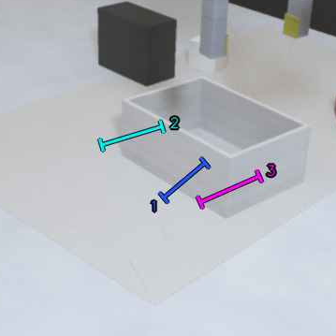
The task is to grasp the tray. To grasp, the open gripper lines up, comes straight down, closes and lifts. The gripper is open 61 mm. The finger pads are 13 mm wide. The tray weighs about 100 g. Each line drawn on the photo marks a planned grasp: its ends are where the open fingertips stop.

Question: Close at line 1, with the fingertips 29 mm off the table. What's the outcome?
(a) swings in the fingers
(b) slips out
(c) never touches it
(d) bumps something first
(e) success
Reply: e
